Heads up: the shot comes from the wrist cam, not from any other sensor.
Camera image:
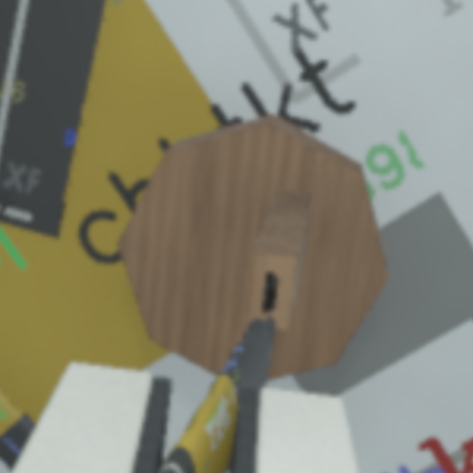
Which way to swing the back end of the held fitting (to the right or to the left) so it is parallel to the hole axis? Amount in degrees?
right, 5°
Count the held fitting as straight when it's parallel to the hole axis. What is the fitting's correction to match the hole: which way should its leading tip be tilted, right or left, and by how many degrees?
Left, 5 degrees
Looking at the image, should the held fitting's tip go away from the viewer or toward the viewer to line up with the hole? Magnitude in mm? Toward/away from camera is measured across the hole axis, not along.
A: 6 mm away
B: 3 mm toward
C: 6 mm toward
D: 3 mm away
D
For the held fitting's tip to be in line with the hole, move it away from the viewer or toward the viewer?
away
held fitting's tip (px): (270, 336)
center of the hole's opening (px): (270, 293)
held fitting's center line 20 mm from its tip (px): (239, 392)
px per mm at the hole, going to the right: 6.7
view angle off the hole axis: 16°
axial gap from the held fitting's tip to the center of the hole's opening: 28 mm
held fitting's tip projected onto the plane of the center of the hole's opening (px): (284, 278)
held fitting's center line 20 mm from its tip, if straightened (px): (255, 394)
